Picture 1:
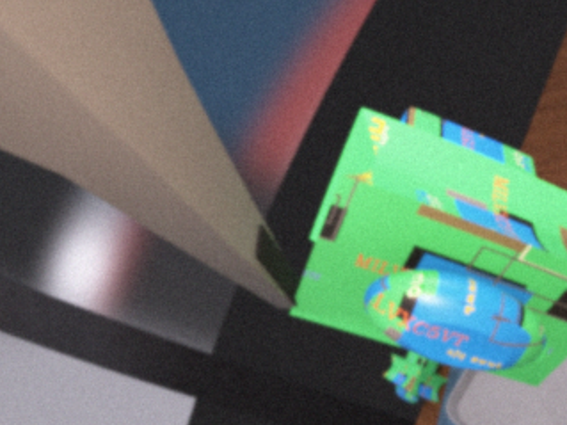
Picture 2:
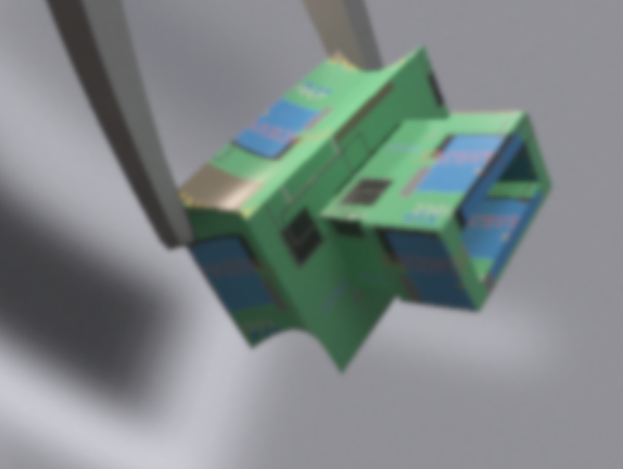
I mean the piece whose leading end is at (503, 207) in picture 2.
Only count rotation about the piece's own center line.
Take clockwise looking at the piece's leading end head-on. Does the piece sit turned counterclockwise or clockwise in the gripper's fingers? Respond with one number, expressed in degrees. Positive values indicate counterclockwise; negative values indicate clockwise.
25

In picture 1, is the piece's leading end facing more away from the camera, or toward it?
away

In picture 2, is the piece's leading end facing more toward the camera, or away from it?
toward

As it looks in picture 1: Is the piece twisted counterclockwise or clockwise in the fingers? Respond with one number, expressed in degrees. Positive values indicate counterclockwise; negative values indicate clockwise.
-25
